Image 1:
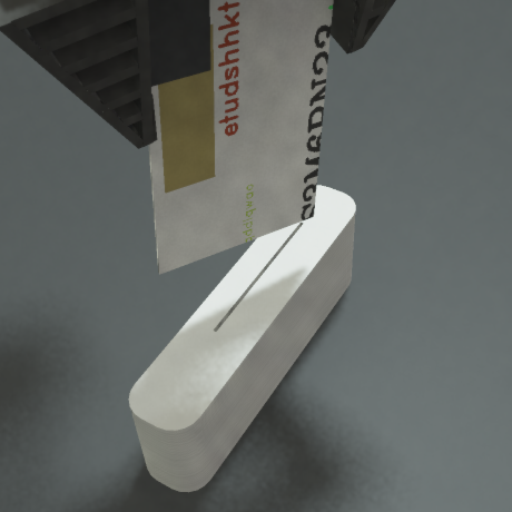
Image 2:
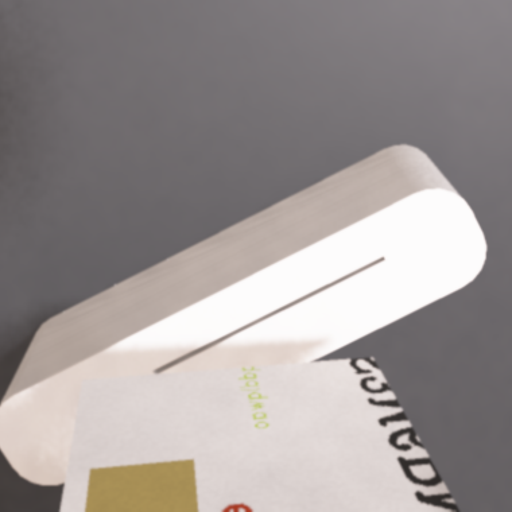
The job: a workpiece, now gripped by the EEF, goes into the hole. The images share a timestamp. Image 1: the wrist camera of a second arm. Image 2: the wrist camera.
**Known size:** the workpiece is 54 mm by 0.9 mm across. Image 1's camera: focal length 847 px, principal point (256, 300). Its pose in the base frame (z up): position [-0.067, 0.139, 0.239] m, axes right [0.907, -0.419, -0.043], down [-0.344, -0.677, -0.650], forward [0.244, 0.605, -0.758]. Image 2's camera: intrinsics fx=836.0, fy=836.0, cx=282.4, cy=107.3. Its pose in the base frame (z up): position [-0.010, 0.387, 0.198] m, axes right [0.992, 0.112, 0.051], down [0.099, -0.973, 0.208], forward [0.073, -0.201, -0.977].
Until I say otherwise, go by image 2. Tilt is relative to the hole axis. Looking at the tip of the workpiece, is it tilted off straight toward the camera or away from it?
Away

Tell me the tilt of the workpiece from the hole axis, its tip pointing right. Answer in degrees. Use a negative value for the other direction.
-6

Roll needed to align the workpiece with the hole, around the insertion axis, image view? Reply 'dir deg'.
ccw 27

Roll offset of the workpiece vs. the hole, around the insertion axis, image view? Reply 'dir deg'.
cw 27

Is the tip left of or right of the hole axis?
Left

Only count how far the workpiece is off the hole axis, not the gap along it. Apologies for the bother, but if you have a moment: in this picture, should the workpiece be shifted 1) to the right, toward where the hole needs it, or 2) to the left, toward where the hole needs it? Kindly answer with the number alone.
1

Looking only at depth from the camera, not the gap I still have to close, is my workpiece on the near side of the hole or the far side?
It's on the far side.

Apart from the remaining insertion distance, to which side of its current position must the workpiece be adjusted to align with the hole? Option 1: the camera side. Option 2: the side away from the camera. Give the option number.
1
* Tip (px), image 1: (239, 244)
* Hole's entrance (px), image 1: (260, 274)
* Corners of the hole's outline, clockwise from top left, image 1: (299, 224), (302, 225), (218, 329), (214, 327)
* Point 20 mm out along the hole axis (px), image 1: (258, 230)
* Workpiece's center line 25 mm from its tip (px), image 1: (240, 176)
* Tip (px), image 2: (231, 370)
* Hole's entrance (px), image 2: (268, 315)
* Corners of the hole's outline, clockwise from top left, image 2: (156, 368), (379, 257), (381, 262), (159, 373)
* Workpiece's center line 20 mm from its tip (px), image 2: (242, 427)
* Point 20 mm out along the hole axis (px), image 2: (272, 364)
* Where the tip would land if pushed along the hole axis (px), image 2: (232, 322)
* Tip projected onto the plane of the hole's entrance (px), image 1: (242, 286)
